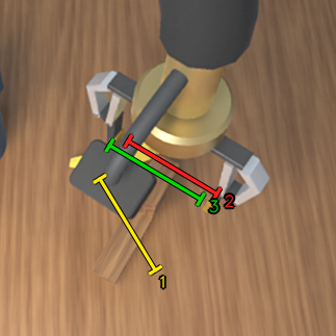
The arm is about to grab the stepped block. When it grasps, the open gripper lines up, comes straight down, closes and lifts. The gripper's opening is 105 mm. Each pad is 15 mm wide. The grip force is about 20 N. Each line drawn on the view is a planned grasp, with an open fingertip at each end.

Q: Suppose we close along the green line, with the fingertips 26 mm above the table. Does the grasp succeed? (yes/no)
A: yes
